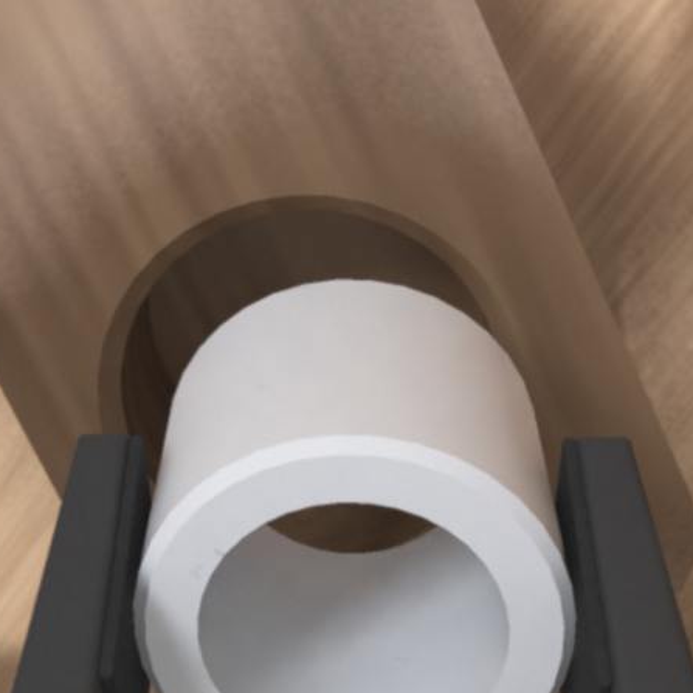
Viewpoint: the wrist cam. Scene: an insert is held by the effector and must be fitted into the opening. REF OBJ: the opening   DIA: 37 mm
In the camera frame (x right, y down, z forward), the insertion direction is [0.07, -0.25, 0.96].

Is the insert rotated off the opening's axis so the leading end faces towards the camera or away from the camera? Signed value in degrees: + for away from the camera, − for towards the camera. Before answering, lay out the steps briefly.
If it were straight, the insert would be seen about 26° from end-on
It's seen about 32° from end-on
Its back end leans 32 - 26 = 6° away from the camera, so its leading end points towards the camera
Answer: -6
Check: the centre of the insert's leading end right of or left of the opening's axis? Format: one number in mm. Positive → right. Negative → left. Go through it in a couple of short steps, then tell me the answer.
Leading end at (351, 445), opening at (309, 399)
Gap along the axis ≈ 12.2 mm
Pushed straight in, it lands at (350, 389)
Its miss has a component of 40.8 px right
Scale that way ≈ 10.5 px/mm
Offset = 40.8 / 10.5 = 3.9 mm
Answer: 3.9
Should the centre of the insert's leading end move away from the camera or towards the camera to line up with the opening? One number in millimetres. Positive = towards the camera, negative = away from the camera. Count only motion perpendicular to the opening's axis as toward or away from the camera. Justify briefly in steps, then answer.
Leading end at (351, 445), opening at (309, 399)
Gap along the axis ≈ 12.2 mm
Pushed straight in, it lands at (350, 389)
Its miss has a component of 11.8 px towards the camera
Scale that way ≈ 9.7 px/mm
Offset = 11.8 / 9.7 = 1.2 mm
Answer: -1.2
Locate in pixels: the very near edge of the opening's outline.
(312, 215)
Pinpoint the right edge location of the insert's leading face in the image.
(536, 451)
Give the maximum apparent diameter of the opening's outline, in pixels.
386
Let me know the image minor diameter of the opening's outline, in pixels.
355
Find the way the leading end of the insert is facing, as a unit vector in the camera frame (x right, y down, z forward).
[0.07, -0.36, 0.93]
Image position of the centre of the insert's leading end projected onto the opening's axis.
(306, 456)
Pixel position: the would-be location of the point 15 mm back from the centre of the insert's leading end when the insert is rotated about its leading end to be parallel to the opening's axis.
(351, 529)
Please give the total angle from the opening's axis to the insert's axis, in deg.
6
